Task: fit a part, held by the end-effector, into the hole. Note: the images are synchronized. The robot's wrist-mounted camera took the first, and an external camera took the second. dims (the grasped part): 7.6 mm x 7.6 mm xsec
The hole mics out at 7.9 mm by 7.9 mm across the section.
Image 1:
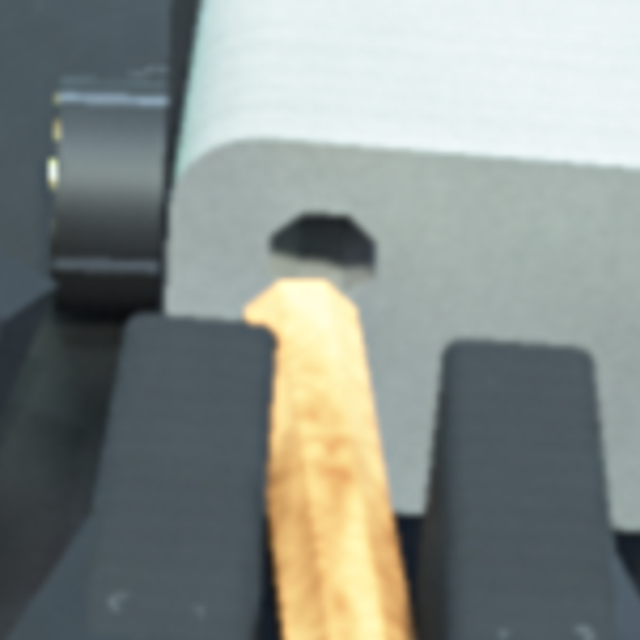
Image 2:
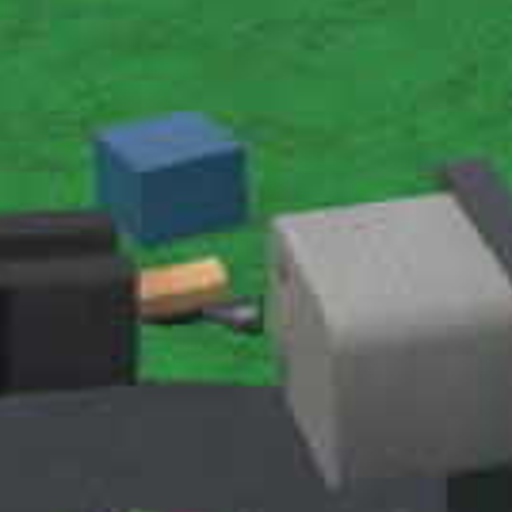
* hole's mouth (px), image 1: (322, 258)
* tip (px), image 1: (298, 324)
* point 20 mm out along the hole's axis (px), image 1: (311, 425)
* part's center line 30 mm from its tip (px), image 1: (341, 615)
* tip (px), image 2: (220, 280)
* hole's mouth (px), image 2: (283, 283)
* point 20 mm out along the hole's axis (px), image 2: (170, 299)
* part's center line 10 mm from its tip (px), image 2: (166, 291)
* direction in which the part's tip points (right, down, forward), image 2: [0.93, -0.17, 0.33]
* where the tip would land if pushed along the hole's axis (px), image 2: (281, 272)
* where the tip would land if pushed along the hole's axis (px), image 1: (304, 238)
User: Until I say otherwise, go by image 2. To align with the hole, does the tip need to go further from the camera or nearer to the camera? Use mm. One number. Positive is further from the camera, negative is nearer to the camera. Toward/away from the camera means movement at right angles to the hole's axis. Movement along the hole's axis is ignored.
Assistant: -1
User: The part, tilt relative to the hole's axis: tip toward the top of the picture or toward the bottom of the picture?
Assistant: up
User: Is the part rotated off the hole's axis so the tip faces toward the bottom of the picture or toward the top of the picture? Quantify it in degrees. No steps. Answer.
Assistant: up, 3 degrees
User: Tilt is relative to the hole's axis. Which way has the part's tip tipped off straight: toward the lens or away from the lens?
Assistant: Away from the lens, by 7°.
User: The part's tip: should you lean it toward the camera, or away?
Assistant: toward
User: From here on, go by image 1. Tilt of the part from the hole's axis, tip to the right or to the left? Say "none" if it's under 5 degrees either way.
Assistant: left
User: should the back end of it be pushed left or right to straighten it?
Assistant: left
